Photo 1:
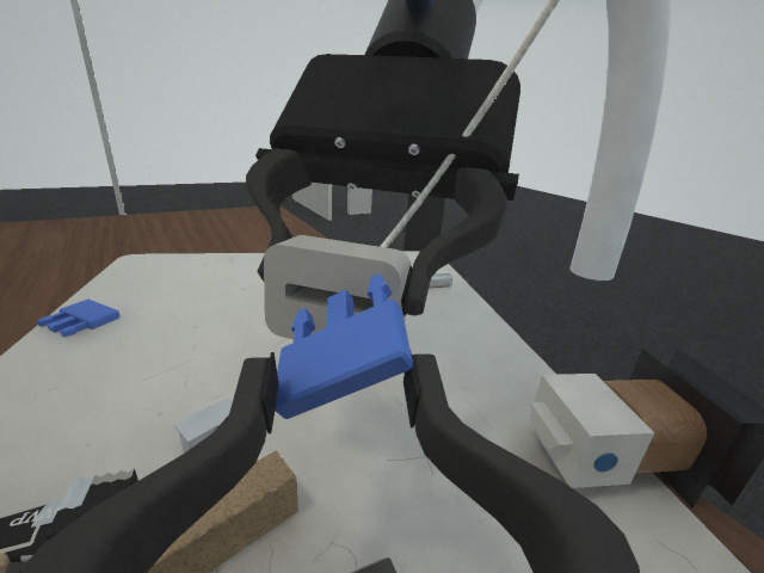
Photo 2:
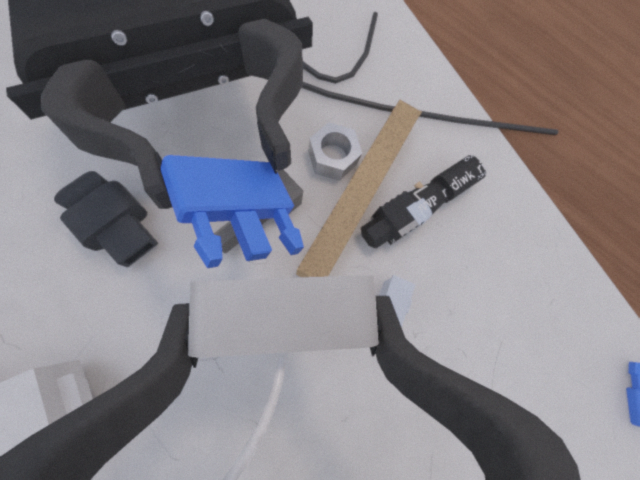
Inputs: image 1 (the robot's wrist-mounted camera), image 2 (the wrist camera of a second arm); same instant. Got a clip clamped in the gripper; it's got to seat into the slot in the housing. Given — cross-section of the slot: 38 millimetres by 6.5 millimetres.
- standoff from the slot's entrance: 7.5 mm
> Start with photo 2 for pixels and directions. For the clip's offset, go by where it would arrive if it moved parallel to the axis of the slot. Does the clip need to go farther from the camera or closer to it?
Farther from the camera, by 4.4 mm.
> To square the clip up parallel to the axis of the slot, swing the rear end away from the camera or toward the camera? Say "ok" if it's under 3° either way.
toward
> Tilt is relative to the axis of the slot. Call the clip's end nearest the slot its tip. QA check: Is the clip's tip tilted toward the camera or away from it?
The tip is tilted 18° toward the camera.
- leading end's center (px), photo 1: (340, 297)
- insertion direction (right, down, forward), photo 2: [0.04, 0.99, -0.16]
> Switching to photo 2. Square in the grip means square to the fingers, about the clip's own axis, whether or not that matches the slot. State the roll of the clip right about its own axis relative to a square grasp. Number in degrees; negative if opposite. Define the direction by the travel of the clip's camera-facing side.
30
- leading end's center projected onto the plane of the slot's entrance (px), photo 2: (260, 280)
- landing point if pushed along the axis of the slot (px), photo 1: (348, 290)
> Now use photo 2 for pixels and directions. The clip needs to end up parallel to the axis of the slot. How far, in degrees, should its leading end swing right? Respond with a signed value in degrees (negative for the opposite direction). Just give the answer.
-20
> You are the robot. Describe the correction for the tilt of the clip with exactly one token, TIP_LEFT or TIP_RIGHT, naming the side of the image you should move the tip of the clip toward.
TIP_LEFT
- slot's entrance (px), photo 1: (331, 299)
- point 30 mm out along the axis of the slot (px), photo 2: (279, 192)
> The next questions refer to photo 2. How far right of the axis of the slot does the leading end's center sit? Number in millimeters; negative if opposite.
-6.6
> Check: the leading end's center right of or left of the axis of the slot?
left
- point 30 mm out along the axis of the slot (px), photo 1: (292, 333)
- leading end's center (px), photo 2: (259, 256)
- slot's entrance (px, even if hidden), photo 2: (281, 280)
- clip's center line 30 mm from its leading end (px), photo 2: (229, 184)
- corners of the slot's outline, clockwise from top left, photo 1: (285, 282), (381, 300), (379, 317), (285, 298)
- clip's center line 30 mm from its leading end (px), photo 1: (340, 363)
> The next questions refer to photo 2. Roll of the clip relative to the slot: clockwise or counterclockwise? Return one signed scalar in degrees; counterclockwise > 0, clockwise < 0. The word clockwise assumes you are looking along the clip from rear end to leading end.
30
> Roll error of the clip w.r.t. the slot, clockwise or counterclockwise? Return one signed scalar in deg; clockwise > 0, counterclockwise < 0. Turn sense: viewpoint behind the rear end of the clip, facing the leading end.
-30
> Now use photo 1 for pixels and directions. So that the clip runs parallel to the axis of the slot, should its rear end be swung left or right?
left
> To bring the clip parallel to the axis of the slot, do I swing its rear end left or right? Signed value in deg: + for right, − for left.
-19
